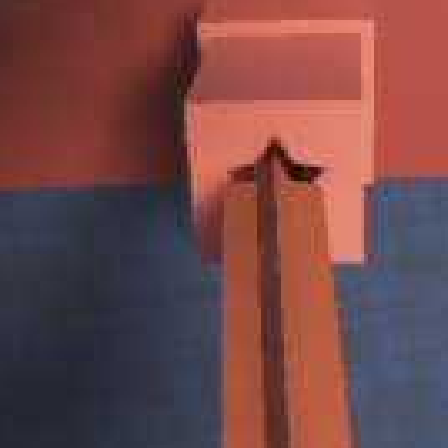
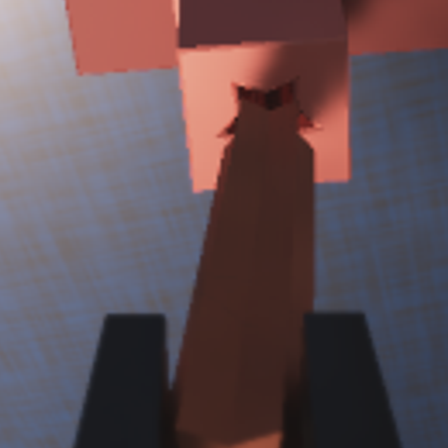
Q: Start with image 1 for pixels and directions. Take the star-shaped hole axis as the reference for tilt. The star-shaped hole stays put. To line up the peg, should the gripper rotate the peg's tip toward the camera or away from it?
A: Rotate the tip 11.2° away from the camera.
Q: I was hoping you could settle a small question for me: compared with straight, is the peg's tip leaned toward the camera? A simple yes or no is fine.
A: Yes
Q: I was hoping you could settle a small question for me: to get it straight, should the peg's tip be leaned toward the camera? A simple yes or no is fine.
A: No
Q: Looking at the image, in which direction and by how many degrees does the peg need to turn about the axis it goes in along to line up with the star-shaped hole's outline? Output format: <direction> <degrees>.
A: counterclockwise 4.0
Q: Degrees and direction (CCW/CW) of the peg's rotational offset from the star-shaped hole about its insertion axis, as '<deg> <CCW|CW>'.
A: 4.0 CW
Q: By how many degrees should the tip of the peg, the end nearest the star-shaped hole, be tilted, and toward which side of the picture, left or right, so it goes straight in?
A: 6.3° to the right
